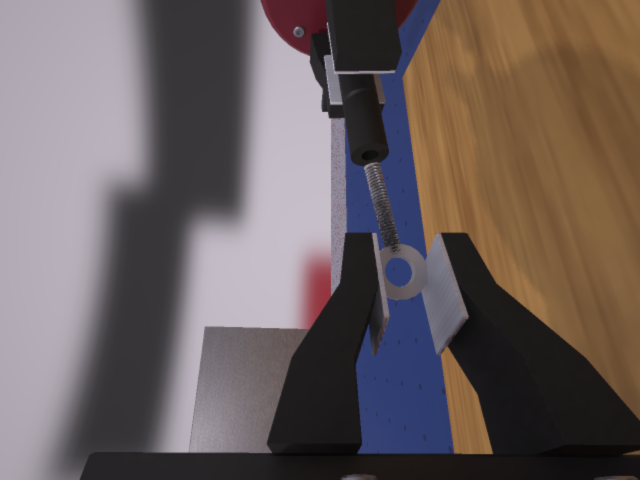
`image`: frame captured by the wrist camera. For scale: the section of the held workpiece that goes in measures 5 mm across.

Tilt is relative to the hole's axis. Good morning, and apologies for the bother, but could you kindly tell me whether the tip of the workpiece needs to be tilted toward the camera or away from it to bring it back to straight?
Away
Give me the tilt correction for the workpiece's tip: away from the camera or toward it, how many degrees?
Away from the camera, 12°
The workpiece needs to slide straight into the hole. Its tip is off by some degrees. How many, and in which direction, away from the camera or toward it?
12 degrees, toward the camera.
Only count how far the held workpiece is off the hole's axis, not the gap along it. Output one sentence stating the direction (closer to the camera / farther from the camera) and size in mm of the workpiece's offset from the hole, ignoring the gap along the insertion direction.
The workpiece is 3.6 mm closer to the camera.
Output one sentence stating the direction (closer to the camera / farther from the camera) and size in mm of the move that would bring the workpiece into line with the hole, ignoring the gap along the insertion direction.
Move it 3.6 mm farther from the camera.
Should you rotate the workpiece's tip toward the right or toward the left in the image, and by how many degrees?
Toward the right, 4°
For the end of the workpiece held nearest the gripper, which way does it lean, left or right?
right
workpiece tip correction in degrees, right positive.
4
